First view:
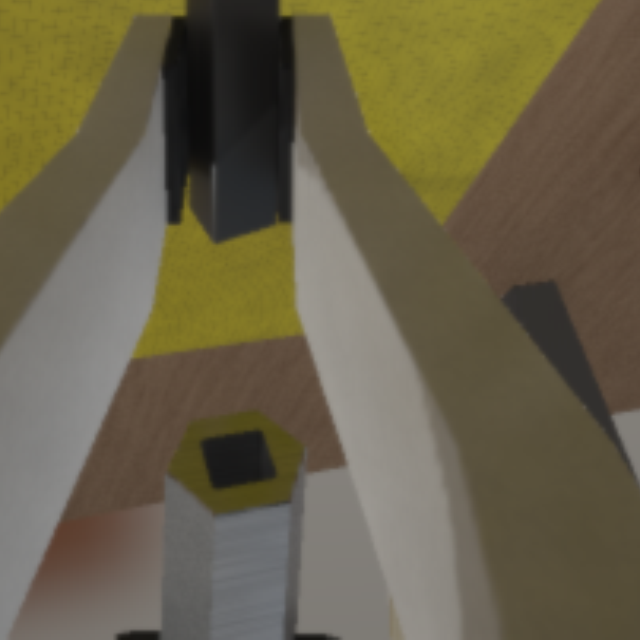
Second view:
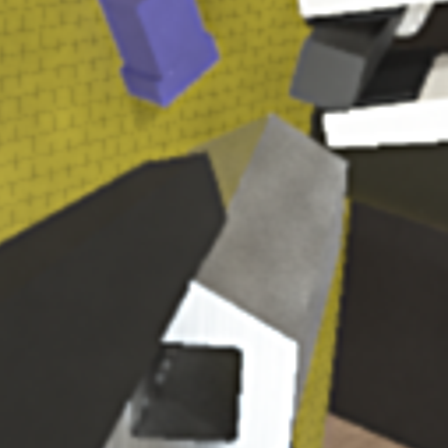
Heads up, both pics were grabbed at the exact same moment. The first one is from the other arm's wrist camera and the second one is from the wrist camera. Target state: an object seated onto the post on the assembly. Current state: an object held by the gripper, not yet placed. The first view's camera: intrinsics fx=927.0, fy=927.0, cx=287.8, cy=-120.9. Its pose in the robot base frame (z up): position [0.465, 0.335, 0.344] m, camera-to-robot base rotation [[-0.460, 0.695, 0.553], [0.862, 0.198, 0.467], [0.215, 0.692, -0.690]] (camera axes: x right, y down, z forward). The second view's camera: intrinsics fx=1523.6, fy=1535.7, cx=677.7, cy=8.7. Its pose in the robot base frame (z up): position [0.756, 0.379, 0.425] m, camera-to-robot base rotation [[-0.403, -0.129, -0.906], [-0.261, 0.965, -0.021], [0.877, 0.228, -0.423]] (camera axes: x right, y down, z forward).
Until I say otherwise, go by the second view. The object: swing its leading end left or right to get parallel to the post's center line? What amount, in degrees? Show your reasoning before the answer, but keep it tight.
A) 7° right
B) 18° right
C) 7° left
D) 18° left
Leading end at (266, 197)
30 mm back along its center line: (223, 303)
If it were straight, that would be at (189, 317)
The difference has a component of 33.7 px right
At about 9.63 px/mm, that's 33.7 / 9.63 = 3.5 mm
Its rear end leans asin(3.5 / 30) = 7° that way, so its leading end points left
Answer: A
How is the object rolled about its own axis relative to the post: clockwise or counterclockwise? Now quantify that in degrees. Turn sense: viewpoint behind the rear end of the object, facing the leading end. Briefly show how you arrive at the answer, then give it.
Across its leading end, its midline runs from (187, 191) to (344, 203)
Matched to the post, that would run from (189, 176) to (341, 217)
So it's rolled about 12° counterclockwise
Answer: 12° counterclockwise
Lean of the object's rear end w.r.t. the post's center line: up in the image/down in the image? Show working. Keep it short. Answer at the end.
Leading end at (266, 197)
30 mm back along its center line: (223, 303)
If it were straight, that would be at (189, 317)
The difference has a component of 13.0 px up in the image
At about 8.77 px/mm, that's 13.0 / 8.77 = 1.5 mm
Its rear end leans asin(1.5 / 30) = 3° that way, so its leading end points down in the image
Answer: up
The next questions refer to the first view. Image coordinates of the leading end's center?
(238, 458)
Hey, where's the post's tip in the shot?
(232, 214)
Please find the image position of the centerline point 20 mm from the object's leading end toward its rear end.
(232, 574)
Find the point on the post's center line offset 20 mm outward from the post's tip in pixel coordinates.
(232, 333)
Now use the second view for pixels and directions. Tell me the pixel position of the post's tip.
(326, 77)
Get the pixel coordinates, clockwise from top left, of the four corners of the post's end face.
(303, 38), (366, 58), (348, 116), (287, 96)
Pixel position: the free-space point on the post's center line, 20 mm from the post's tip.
(293, 128)
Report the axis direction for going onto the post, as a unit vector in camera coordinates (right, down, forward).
[0.01, -0.30, 0.96]
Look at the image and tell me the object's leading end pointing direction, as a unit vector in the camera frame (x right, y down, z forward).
[-0.11, -0.25, 0.96]
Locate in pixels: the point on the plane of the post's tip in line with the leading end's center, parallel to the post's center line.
(339, 82)
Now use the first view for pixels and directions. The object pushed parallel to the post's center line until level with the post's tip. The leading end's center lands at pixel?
(238, 222)
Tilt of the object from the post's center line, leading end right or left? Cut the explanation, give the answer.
right
